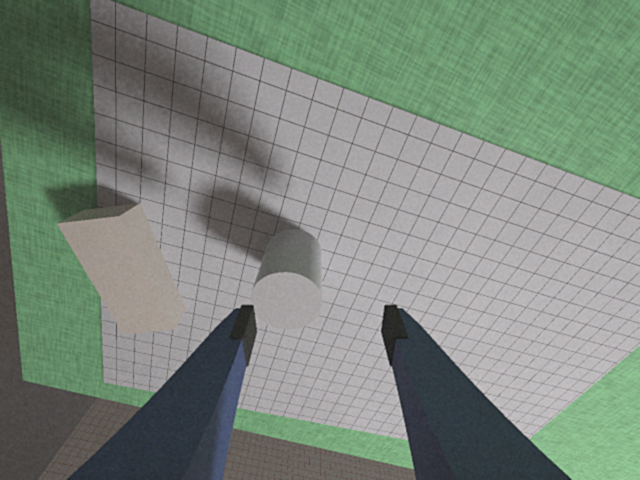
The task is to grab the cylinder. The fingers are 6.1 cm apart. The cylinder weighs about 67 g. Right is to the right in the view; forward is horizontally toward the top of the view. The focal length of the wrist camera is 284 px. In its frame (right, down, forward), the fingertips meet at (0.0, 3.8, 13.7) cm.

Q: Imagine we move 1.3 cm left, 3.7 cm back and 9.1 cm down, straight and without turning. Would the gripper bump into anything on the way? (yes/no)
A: yes

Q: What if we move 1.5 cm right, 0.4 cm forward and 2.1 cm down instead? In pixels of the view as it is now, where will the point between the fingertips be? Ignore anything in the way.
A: (346, 285)

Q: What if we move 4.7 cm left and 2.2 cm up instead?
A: (204, 355)
